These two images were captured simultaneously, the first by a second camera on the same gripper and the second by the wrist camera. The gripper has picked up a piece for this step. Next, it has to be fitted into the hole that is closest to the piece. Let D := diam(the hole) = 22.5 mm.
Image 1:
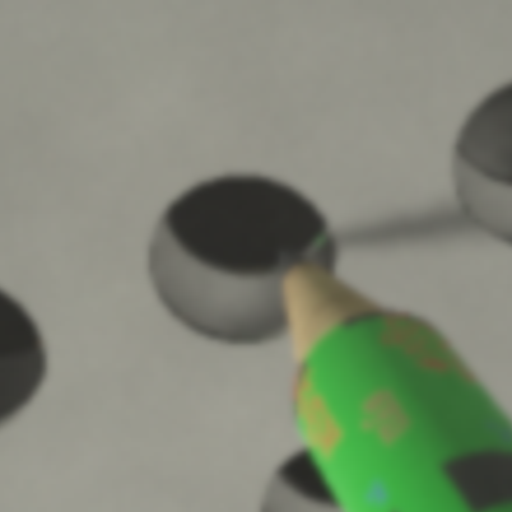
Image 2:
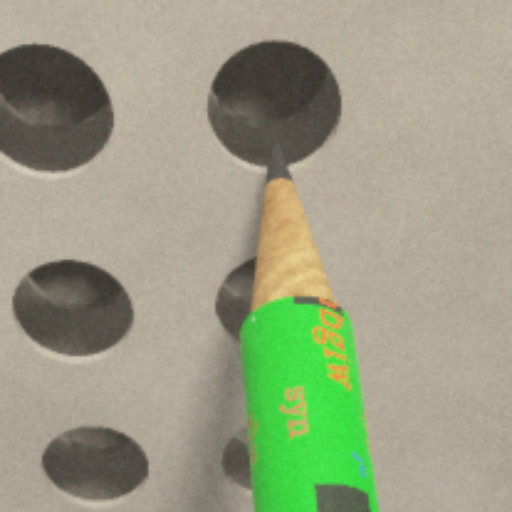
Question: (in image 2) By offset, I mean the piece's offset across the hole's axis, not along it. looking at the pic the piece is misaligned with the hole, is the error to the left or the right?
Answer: to the left

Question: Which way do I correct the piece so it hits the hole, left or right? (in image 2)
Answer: right

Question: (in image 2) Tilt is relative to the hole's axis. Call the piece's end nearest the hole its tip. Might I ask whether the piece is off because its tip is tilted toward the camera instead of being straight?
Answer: Yes

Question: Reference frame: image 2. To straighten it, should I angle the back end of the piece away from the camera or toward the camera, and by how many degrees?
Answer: Toward the camera, 15 degrees

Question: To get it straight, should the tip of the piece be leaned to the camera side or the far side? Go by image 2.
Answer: Lean it 15° to the far side.

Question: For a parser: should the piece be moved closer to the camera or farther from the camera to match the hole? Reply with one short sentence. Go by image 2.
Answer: It should be moved closer to the camera.

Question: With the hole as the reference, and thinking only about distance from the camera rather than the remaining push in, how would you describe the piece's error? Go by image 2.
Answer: Further from the camera than the target
